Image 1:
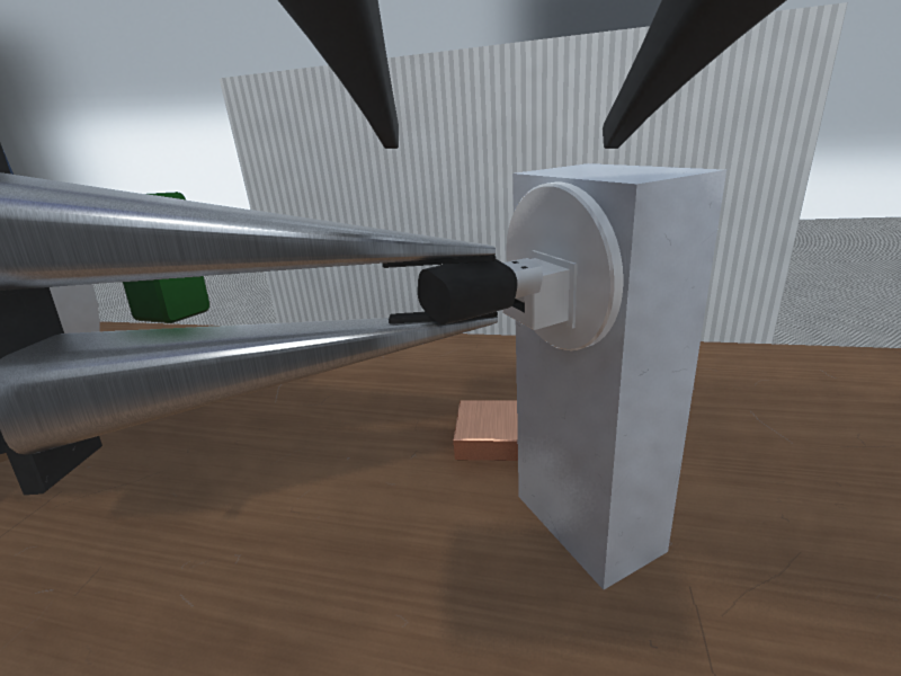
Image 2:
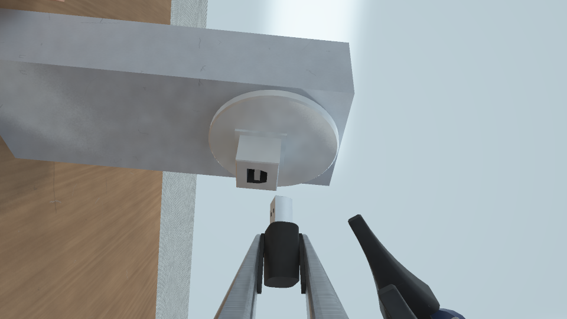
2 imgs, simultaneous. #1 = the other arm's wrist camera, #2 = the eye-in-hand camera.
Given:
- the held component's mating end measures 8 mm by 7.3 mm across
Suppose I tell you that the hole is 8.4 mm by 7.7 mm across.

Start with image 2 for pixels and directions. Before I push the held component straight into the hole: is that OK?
Not yet. Tilt the held component's tail end 4° to the left and 9° nearer to the camera, pivoting on its tip. Turn it 12° anticlockwise, as seen from its tail end. Move the held component 10.4 mm to the left and 11.2 mm nearer to the camera. Then slide it straight in.
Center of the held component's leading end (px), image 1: x=532, y=274
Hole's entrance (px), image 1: x=516, y=297
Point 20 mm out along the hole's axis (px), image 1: x=458, y=311
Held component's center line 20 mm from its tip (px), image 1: x=474, y=287
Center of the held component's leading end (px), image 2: x=281, y=200
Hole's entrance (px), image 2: x=256, y=176
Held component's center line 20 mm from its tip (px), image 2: x=281, y=248
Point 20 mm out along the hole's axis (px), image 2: x=251, y=221
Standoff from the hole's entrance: 2.1 mm
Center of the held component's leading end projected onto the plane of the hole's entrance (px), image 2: x=281, y=196
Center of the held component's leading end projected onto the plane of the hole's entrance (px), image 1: x=539, y=272
